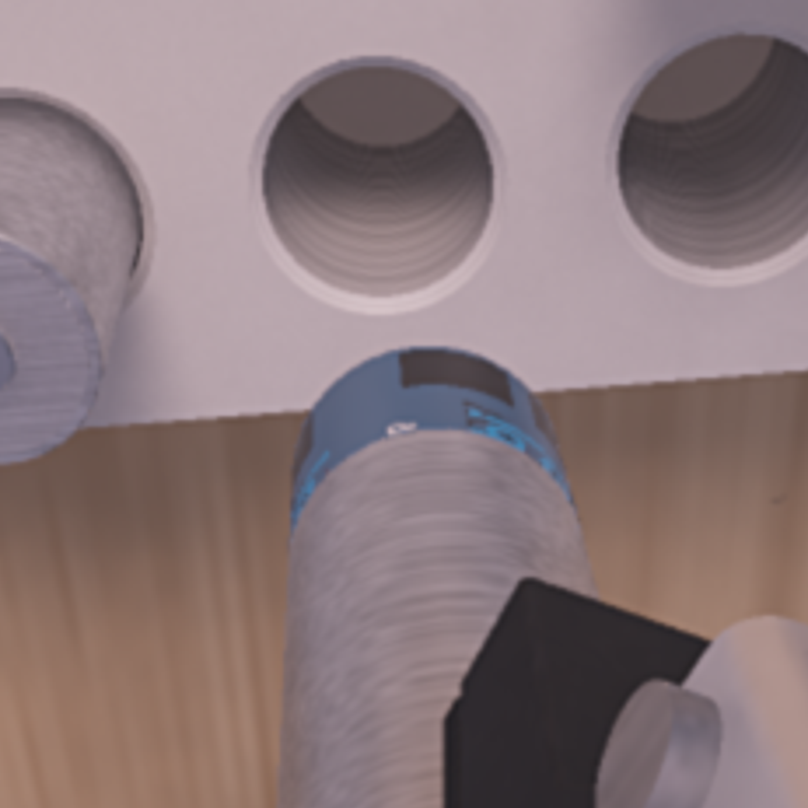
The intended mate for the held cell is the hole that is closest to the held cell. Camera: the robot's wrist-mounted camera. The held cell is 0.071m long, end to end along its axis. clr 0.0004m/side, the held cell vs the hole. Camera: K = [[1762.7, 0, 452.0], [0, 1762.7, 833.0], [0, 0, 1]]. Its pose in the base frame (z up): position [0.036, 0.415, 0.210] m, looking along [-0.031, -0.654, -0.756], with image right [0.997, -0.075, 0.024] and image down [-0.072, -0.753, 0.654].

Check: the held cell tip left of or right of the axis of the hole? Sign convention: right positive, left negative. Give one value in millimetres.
4.1
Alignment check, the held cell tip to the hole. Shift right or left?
left
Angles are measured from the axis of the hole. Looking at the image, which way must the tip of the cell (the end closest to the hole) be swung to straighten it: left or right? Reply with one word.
right
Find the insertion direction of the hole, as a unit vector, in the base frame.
[0.00, 0.00, -1.00]
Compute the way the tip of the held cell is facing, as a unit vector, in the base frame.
[-0.04, -0.10, -0.99]
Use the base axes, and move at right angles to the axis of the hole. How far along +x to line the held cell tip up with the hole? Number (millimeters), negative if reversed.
-3.4
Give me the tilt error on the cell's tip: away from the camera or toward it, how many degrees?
Away from the camera, 6°
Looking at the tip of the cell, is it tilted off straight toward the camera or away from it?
Away
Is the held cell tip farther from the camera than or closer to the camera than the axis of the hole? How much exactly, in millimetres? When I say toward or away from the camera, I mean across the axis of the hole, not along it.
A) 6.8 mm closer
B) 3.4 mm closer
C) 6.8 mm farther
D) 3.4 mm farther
C
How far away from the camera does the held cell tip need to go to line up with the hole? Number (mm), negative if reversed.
-6.8
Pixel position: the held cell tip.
(427, 474)
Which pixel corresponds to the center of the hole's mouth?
(378, 191)
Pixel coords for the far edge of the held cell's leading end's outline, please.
(426, 594)
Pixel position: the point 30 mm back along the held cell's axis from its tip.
(447, 664)
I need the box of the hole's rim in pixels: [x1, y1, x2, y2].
[261, 70, 494, 302]
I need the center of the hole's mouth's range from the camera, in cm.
17.5 cm
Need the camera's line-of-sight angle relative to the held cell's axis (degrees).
24°
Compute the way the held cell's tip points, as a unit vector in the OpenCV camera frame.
[-0.06, -0.57, 0.82]
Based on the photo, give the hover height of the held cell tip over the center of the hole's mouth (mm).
40.6 mm
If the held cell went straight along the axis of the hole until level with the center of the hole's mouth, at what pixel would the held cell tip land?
(421, 262)
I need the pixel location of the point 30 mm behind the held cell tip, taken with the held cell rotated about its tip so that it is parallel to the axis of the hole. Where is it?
(433, 703)
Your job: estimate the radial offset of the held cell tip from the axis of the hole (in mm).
7.9 mm
